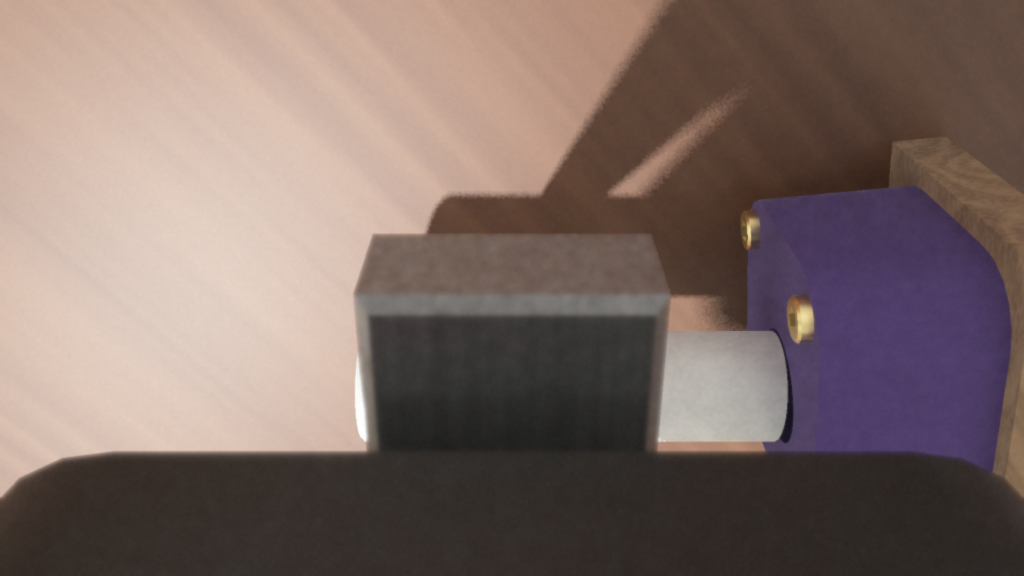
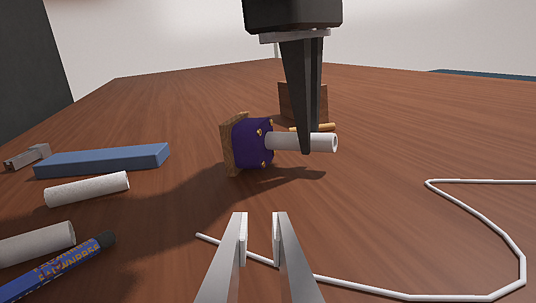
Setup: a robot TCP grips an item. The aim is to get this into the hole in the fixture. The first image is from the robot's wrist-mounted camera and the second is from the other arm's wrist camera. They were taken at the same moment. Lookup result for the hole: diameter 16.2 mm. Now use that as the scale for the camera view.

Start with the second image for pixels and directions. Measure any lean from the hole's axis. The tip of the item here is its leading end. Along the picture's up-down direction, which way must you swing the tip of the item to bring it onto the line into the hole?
Downward
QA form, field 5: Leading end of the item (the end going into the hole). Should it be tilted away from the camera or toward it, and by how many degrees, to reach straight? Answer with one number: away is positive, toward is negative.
-6°
